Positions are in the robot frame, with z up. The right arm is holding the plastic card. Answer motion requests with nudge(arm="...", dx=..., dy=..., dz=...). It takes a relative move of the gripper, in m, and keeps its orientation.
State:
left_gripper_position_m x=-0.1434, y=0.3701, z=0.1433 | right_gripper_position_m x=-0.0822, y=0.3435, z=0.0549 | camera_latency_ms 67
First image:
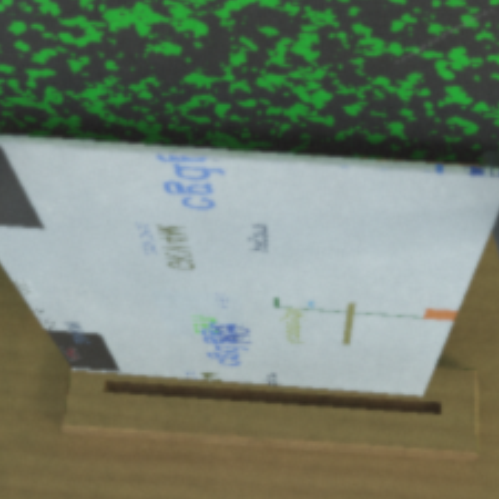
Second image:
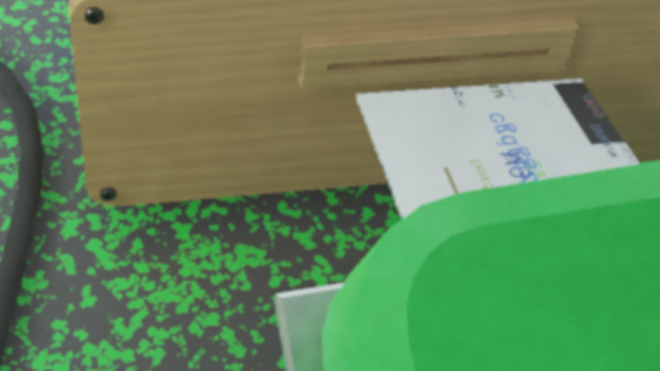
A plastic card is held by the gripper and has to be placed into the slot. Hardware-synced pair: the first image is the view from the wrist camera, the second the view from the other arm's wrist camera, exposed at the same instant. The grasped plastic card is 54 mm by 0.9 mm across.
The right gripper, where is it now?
x=-0.0822, y=0.3435, z=0.0549
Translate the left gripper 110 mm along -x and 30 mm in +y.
nudge(arm="left", dx=-0.1100, dy=0.0300, dz=0.0000)
